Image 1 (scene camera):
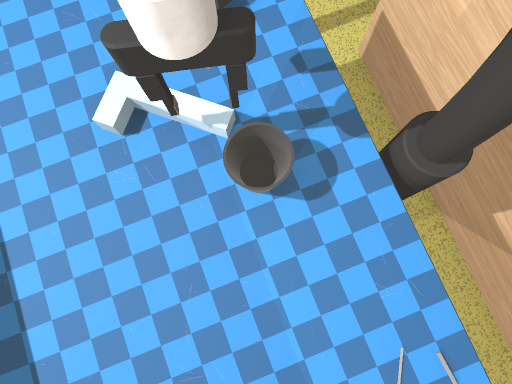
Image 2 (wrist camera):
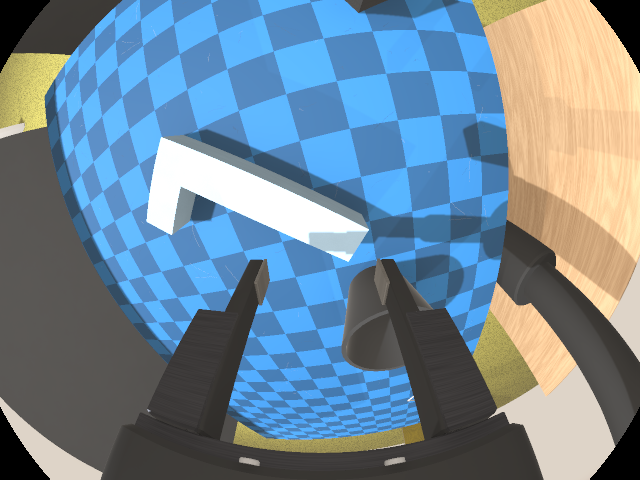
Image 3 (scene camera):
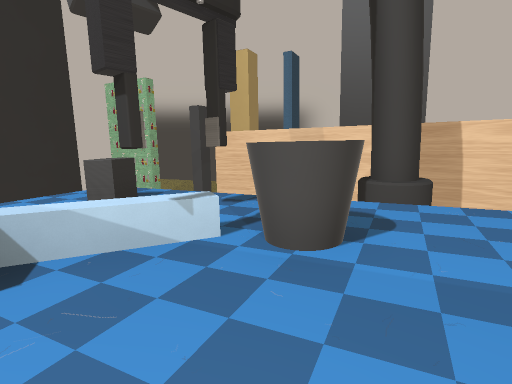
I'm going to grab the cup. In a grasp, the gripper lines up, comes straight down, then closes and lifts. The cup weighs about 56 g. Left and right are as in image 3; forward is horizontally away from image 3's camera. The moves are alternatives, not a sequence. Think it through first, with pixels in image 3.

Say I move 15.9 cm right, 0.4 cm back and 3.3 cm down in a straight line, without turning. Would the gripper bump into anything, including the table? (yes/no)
Path of the gripper's tip: (179, 147) to (401, 188)
Height above the table: 6.8 cm to 3.5 cm
After 2.8 cm, a finger hits the cup at (260, 142).
Answer: yes

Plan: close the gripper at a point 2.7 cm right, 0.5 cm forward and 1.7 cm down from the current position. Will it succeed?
Open fingertips: (186, 172) and (247, 166)
Their height above the table: 5.1 cm
Way in: clear.
Between the pads: nothing. They close 0.4 cm to the side of it.
Answer: No.
